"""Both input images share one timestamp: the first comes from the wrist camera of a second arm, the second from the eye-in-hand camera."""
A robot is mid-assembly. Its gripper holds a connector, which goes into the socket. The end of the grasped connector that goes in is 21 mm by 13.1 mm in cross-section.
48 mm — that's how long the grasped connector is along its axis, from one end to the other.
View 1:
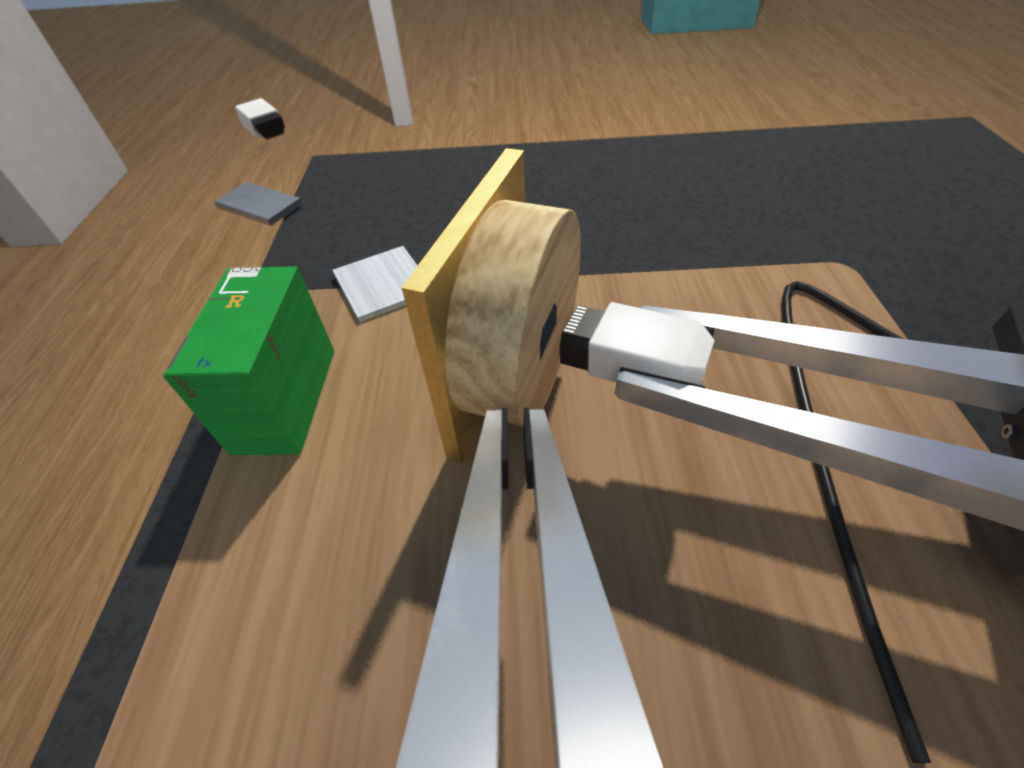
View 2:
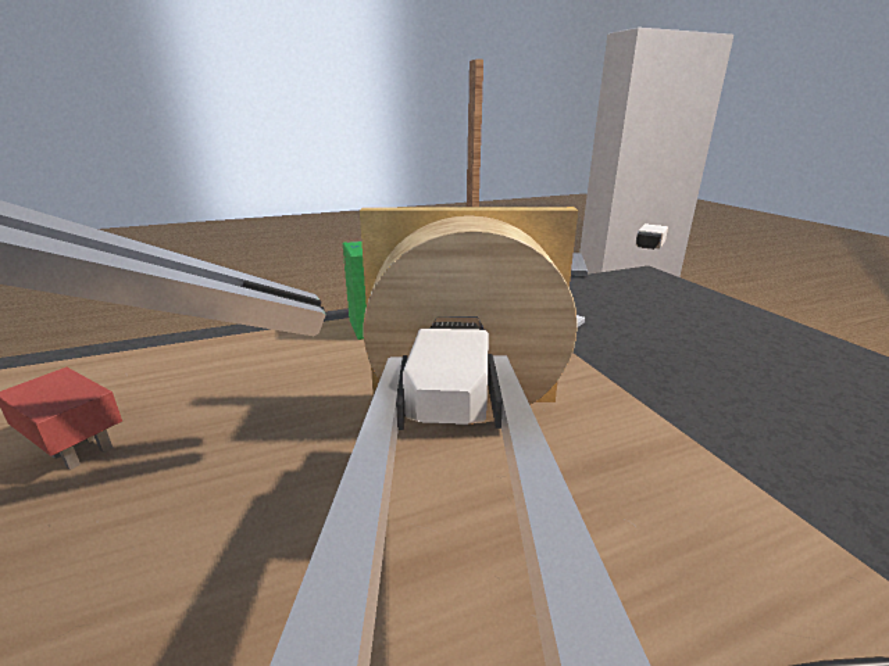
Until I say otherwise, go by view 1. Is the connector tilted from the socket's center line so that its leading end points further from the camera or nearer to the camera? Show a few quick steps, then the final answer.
If it were straight, the connector would be seen about 80° from end-on
It's seen about 74° from end-on
Its back end leans 80 - 74 = 6° nearer to the camera, so its leading end points further from the camera
So: Further

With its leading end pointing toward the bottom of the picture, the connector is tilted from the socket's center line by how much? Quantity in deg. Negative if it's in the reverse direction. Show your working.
Leading end at (570, 331)
30 mm back along its center line: (651, 351)
If it were straight, that would be at (653, 348)
The difference has a component of 2.6 px toward the bottom of the picture
At about 2.91 px/mm, that's 2.6 / 2.91 = 0.9 mm
Its back end leans asin(0.9 / 30) = 2° that way, so its leading end points toward the top of the picture
So: -2

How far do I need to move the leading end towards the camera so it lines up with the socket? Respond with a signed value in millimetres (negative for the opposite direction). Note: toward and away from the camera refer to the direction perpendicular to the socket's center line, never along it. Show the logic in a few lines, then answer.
View 1: leading end at (570, 331), socket at (548, 328)
View 2: leading end at (455, 338), socket at (457, 333)
Let g be the gap along the axis, d the offset away from view 1's camera, and s the offset downward in view 1
s ≈ -0.8 mm
In view 1 it looks 7.9 mm out along the axis: 0.98 g + 0.21 d = 7.9
In view 2 it looks -0.7 mm across the axis (right is positive): 0.65 d - 0.76 s = -0.7
Solving: g = 8.5 mm, d = -2.0 mm
So: -2.0
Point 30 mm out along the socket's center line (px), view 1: (628, 345)
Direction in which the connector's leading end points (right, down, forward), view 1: [-0.90, -0.26, 0.36]
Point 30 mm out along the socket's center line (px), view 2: (460, 373)
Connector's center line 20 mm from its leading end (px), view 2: (451, 362)
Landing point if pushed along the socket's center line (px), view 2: (454, 328)
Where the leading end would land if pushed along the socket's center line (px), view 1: (547, 326)

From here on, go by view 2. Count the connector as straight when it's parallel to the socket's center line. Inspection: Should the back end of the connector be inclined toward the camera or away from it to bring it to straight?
The back end should be inclined 4° away from the camera.

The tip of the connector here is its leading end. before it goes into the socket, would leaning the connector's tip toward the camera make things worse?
no
